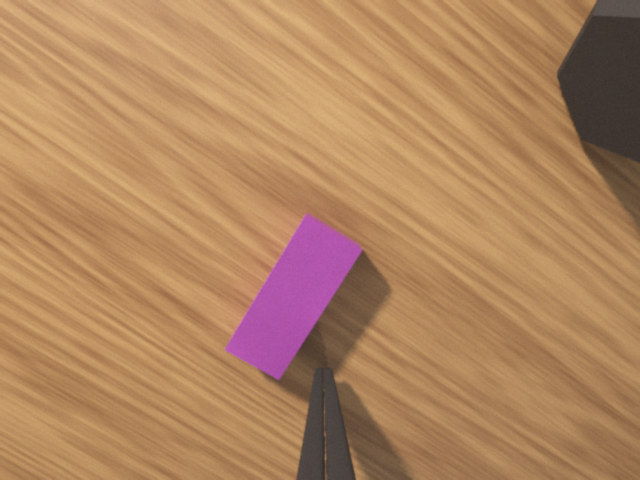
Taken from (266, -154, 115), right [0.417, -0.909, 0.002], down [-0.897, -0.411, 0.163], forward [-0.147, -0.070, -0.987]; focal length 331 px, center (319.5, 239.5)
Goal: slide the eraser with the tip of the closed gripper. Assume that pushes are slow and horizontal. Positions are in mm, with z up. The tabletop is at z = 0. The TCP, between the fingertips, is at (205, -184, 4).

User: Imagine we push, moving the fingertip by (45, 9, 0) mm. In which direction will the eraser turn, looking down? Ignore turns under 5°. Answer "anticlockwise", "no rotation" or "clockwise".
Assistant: anticlockwise

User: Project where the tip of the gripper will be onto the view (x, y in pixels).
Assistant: (353, 254)

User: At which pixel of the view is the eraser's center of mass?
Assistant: (293, 295)
